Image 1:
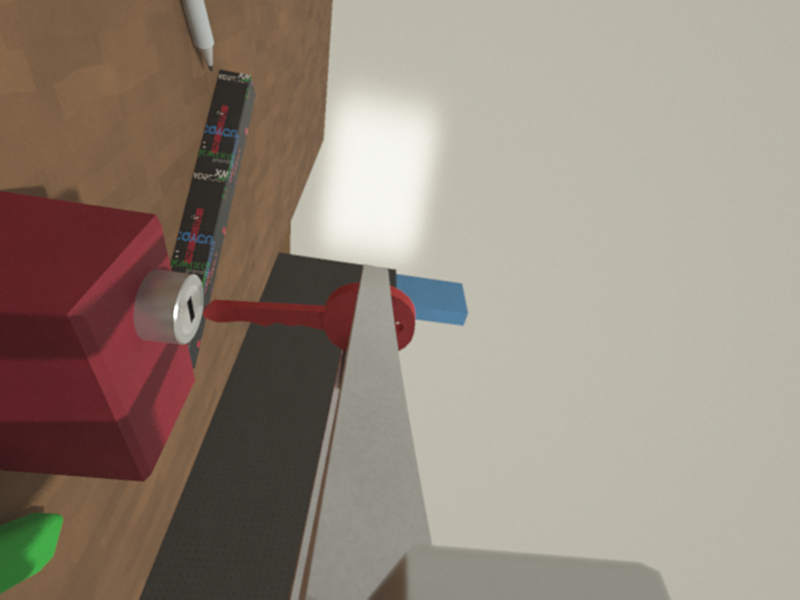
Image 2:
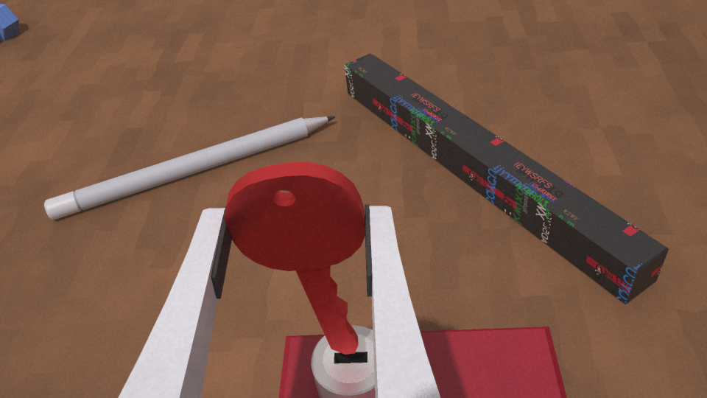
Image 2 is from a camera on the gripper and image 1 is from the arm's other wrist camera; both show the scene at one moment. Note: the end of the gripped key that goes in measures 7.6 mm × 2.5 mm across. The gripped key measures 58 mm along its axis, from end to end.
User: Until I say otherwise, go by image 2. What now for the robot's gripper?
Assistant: Swing the gripped key's tail end 7 deg right, pivoting on its tip. Then push it straight in.
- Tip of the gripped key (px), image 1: [205, 311]
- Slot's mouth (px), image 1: [190, 309]
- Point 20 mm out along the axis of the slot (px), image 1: [264, 319]
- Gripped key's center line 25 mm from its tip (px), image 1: [295, 317]
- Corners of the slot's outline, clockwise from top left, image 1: [190, 295], [194, 316], [190, 323], [186, 302]
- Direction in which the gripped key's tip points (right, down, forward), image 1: [-1.00, -0.06, -0.02]
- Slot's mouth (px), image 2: [350, 357]
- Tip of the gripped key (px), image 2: [349, 349]
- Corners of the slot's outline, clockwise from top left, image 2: [334, 352], [367, 351], [367, 362], [333, 363]
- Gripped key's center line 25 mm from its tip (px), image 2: [323, 286]
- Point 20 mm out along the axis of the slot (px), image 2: [342, 307]
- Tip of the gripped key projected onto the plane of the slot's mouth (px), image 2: [351, 357]
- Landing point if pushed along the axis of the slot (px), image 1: [190, 310]
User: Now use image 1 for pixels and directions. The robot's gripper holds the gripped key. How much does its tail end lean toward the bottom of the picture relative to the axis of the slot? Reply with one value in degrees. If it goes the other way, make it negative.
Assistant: -4
